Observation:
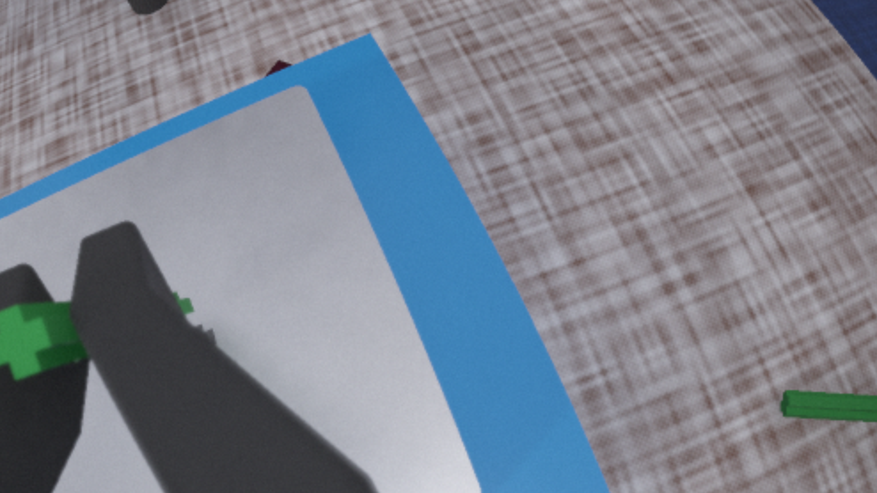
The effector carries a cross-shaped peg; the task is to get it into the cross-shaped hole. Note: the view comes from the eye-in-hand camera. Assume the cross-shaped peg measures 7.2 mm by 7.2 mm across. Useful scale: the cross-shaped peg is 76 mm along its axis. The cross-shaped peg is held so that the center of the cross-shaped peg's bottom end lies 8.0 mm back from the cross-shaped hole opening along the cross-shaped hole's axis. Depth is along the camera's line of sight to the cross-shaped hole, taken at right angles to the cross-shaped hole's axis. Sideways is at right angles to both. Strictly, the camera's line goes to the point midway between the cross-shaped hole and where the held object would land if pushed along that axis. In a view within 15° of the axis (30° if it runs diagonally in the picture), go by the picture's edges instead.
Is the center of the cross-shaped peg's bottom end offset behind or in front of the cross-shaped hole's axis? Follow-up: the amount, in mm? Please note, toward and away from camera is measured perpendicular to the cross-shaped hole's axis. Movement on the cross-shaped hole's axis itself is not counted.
Behind, 4.4 mm
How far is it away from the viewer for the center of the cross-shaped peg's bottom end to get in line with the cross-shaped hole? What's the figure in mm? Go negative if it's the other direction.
-4.4
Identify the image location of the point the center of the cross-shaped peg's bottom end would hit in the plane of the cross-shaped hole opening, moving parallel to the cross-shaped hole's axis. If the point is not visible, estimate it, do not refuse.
[190, 325]
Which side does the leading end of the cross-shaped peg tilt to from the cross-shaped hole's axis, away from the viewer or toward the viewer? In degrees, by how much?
Away, 26°
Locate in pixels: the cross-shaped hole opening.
[197, 342]
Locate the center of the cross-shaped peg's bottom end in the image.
[176, 310]
